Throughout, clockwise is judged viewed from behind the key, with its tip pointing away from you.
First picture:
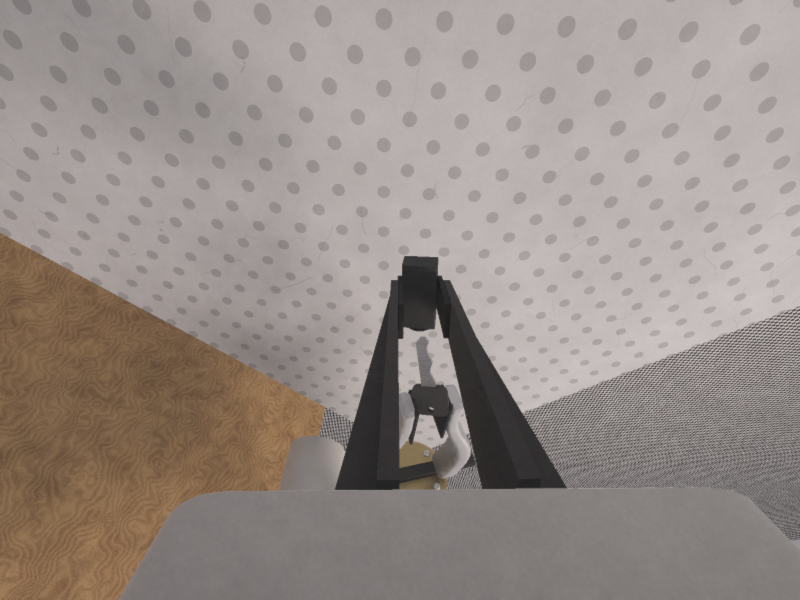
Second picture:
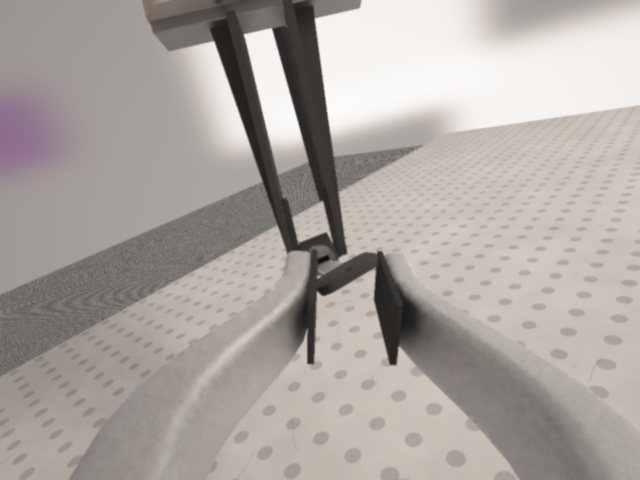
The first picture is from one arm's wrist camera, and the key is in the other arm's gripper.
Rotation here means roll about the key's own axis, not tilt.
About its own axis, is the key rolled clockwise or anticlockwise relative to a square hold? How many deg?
31° anticlockwise
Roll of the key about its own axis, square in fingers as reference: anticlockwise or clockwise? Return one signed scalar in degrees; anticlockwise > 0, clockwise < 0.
31
